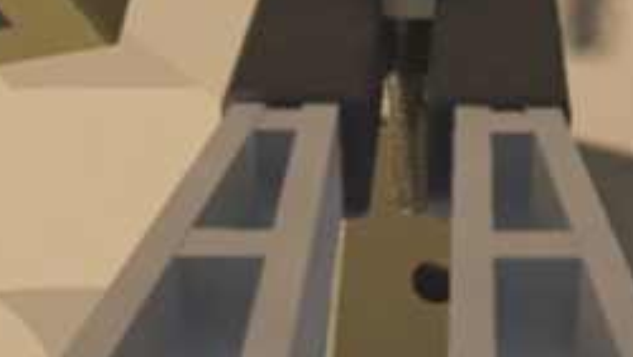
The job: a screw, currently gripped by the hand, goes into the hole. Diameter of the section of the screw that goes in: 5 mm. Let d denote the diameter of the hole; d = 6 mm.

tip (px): x=416, y=197
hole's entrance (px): x=436, y=281
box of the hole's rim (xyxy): [411, 258, 461, 304]
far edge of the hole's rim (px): x=441, y=259
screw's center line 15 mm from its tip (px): x=414, y=104
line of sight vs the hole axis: 29.6 degrees
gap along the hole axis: 20 mm
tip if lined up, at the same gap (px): x=461, y=189
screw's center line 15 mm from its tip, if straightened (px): x=435, y=112
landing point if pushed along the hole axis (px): x=395, y=289
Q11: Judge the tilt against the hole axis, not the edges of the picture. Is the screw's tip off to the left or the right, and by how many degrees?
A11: The right, 8.4°
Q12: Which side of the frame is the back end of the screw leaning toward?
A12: Left
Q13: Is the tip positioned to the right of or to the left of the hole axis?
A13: left
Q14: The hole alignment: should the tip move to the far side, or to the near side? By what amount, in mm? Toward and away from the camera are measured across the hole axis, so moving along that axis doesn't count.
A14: far side, 2 mm
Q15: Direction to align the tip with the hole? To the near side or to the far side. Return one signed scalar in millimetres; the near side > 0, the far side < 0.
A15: -2
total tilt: 8.5 degrees
